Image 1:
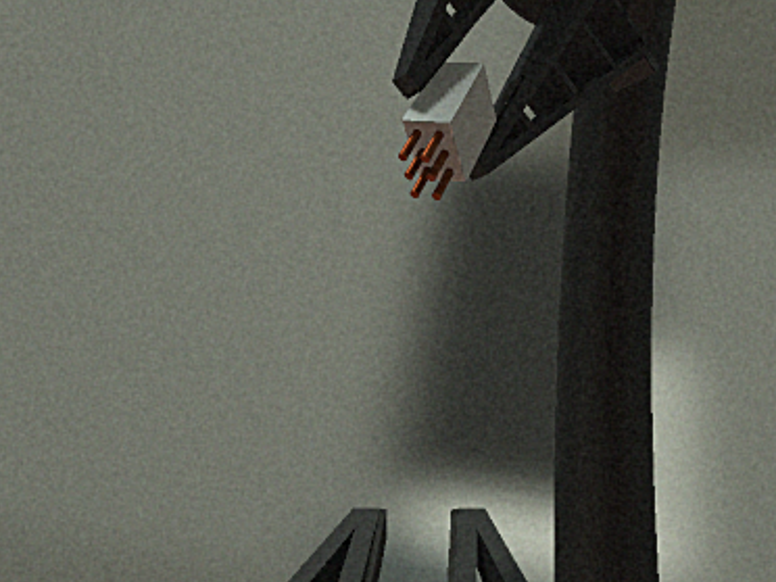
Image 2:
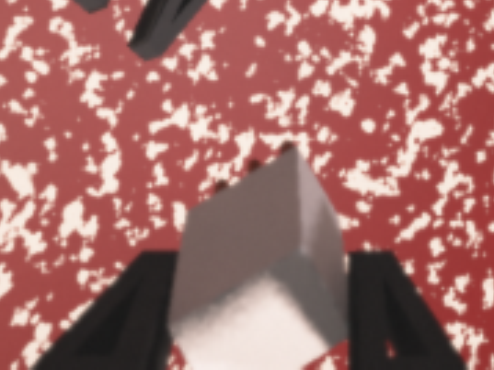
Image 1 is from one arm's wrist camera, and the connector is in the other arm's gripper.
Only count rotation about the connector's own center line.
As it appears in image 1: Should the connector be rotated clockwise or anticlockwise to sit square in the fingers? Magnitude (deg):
Anticlockwise, 29°
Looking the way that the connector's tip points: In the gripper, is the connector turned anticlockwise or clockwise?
Anticlockwise
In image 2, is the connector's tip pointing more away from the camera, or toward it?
Away
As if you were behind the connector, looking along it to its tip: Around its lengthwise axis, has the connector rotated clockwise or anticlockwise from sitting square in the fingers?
Anticlockwise
